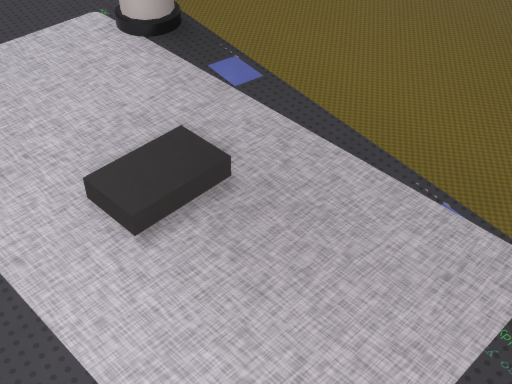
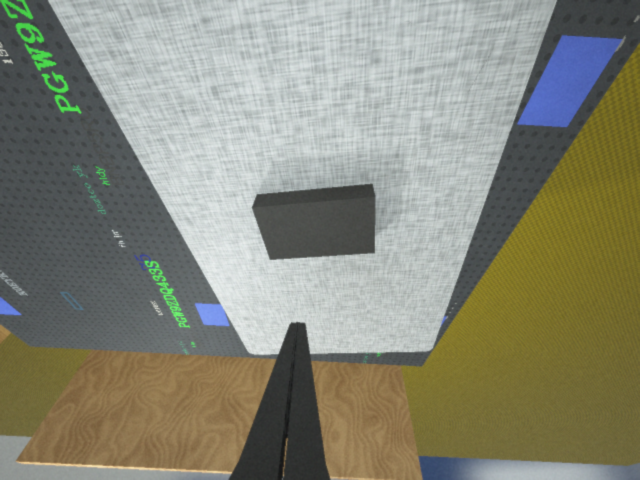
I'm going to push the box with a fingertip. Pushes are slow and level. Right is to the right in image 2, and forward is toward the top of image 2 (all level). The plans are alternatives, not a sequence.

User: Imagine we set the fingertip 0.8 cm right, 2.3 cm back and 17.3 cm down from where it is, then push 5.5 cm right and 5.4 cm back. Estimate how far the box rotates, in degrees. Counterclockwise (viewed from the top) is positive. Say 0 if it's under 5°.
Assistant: -27

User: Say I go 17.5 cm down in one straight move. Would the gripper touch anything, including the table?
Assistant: No.

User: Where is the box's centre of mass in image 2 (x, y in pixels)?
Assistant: [317, 224]

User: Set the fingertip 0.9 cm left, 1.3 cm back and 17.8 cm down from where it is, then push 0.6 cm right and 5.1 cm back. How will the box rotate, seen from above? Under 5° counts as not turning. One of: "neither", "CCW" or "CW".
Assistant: neither

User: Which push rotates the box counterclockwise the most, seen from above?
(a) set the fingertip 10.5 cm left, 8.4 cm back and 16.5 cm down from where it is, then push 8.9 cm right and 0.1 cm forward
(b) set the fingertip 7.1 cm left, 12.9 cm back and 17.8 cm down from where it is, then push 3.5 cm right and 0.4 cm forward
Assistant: (b)

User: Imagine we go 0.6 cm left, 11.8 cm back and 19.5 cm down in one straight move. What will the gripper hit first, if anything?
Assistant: The box

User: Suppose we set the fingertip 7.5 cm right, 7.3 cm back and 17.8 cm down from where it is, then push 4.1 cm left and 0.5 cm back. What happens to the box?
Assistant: It slides along with almost no turn.

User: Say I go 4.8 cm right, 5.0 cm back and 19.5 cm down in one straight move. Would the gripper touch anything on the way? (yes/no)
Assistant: yes

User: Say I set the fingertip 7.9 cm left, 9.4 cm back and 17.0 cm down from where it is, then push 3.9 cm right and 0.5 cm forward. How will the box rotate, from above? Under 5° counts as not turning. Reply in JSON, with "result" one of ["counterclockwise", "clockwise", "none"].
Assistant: {"result": "none"}
